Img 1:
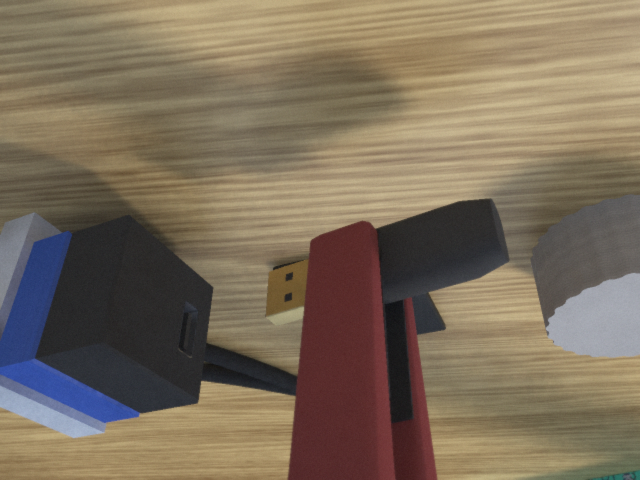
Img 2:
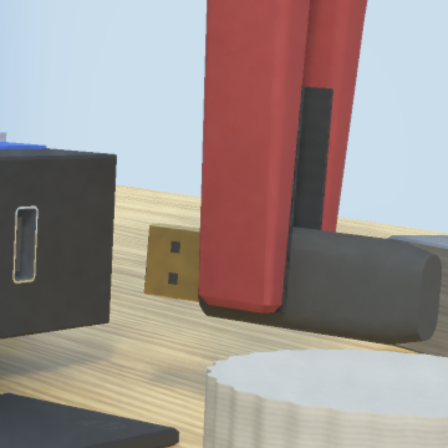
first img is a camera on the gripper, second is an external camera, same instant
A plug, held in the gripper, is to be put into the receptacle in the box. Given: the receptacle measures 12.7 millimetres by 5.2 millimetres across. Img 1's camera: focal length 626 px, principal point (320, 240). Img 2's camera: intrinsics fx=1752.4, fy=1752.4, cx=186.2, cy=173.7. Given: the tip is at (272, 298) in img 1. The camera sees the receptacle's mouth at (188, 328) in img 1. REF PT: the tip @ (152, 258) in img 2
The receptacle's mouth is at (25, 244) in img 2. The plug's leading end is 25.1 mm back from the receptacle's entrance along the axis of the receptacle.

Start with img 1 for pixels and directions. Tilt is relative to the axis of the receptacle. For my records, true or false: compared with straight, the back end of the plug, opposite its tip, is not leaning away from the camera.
True
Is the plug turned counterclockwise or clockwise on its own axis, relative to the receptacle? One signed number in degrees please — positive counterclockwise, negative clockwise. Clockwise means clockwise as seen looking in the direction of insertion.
-2
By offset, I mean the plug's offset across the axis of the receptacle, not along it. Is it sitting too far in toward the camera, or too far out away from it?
Too far in toward the camera
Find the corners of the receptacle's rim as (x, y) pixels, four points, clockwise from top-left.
(185, 300), (197, 310), (191, 357), (178, 348)
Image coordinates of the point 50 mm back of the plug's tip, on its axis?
(494, 231)
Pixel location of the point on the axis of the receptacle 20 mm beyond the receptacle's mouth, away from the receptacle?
(260, 311)
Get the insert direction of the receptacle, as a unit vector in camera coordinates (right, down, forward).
[-0.90, 0.24, 0.35]
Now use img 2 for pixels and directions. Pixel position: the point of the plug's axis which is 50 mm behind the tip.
(423, 296)
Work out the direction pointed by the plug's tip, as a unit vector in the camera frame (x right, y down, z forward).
[-0.85, -0.09, 0.52]
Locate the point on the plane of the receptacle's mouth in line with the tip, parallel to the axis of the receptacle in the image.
(39, 243)
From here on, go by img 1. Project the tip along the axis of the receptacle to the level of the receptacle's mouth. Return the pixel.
(178, 320)
